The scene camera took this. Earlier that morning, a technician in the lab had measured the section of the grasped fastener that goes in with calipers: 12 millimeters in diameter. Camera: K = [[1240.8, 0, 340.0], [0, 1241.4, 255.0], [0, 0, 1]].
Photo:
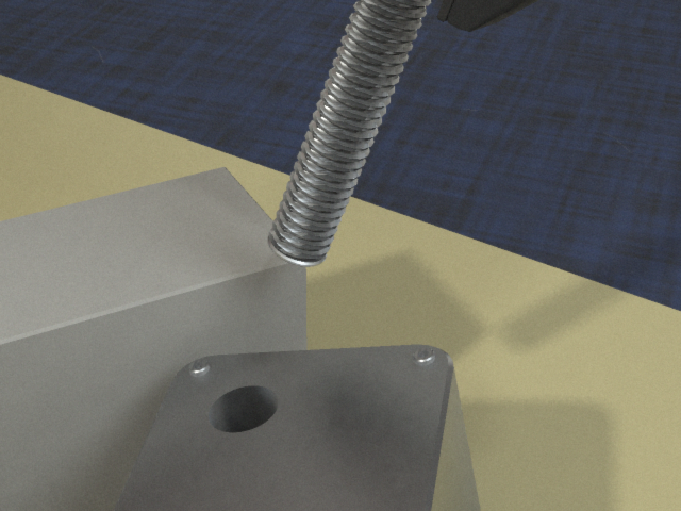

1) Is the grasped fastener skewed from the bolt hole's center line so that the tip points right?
no

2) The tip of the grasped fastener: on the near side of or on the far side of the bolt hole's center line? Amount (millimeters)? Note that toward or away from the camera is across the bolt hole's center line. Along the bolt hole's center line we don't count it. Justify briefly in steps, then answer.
Tip at (295, 249), bolt hole at (243, 408)
Gap along the axis ≈ 18.3 mm
Pushed straight in, it lands at (315, 327)
Its miss has a component of 58.4 px to the far side
Scale that way ≈ 3.08 px/mm
Offset = 58.4 / 3.08 = 19.0 mm
Answer: 19.0 mm to the far side

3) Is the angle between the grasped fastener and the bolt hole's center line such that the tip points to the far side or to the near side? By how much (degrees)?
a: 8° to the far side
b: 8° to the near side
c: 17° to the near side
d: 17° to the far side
a
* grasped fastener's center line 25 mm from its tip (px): (339, 137)
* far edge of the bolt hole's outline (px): (238, 388)
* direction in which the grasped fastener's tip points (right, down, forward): [-0.33, 0.79, 0.51]
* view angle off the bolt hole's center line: 53°
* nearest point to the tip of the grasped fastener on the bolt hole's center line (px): (218, 328)
